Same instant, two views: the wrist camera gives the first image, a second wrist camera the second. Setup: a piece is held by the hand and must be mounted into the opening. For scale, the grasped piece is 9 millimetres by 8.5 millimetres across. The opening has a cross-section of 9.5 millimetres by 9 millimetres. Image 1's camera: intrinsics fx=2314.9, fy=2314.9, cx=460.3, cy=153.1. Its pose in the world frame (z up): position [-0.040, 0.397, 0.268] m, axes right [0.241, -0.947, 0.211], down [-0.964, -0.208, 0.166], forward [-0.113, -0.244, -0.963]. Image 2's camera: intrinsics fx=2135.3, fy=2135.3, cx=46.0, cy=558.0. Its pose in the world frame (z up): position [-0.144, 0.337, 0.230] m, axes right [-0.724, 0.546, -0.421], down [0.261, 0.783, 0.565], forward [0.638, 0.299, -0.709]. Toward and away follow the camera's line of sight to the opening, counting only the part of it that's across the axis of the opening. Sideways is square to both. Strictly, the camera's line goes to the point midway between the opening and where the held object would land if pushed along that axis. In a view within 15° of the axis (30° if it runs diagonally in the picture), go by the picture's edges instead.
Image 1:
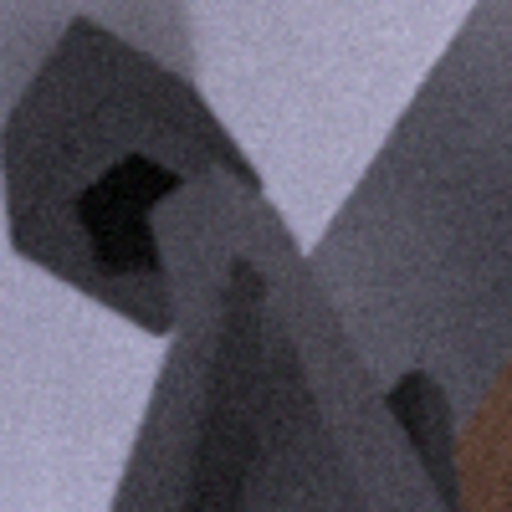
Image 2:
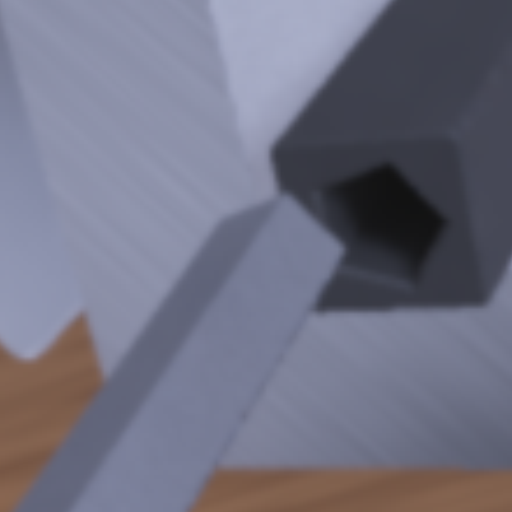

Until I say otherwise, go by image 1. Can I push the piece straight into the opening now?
Not yet. Tilt the piece's tail end 2° right, pivoting on its tip. Move the piece 4.5 mm left and 0.8 mm down in the image. Then push it straight in.
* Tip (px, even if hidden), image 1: (213, 227)
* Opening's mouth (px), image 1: (138, 214)
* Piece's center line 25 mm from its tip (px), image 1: (242, 302)
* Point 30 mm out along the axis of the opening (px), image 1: (176, 307)
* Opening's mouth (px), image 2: (378, 227)
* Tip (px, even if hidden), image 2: (282, 248)
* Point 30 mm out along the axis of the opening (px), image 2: (227, 447)
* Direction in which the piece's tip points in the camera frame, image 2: [0.40, -0.60, 0.69]
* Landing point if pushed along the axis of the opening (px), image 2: (327, 187)
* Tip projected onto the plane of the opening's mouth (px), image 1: (199, 202)
